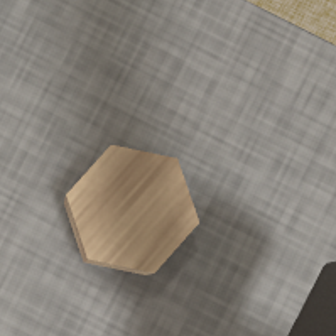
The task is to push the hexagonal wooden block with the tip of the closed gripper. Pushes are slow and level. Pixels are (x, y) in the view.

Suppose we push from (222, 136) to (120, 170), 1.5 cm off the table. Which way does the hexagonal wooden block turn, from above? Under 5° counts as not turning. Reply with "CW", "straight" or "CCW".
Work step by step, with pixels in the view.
In the view, it goes mostly left.
The center of mass is at (129, 212).
The push's line passes above the center of mass.
Pushing left, above the center of mass, turns it counterclockwise.
Answer: CCW
